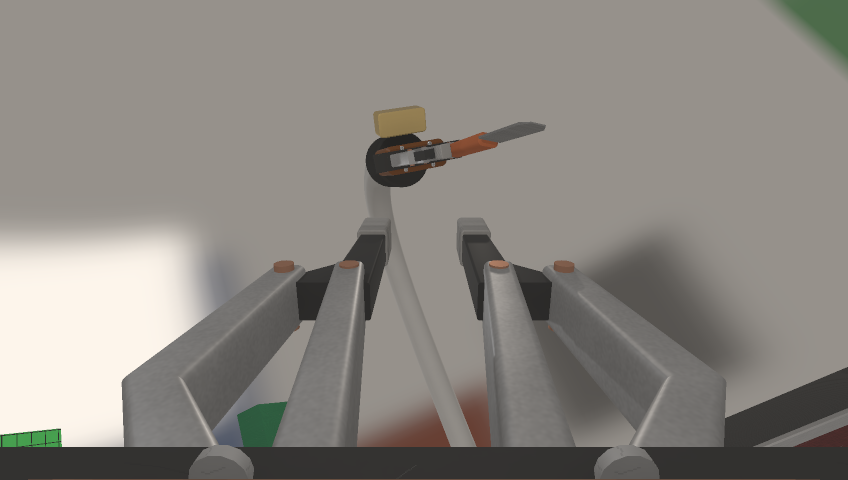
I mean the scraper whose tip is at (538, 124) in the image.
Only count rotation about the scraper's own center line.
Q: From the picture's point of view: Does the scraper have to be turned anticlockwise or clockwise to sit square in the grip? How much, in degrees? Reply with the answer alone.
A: 20 deg anticlockwise
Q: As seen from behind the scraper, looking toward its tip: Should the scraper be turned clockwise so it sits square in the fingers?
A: Yes
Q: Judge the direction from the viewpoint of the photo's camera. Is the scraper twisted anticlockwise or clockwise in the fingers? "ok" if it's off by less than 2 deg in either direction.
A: Clockwise
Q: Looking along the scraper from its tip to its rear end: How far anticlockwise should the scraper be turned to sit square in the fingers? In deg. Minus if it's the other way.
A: 20
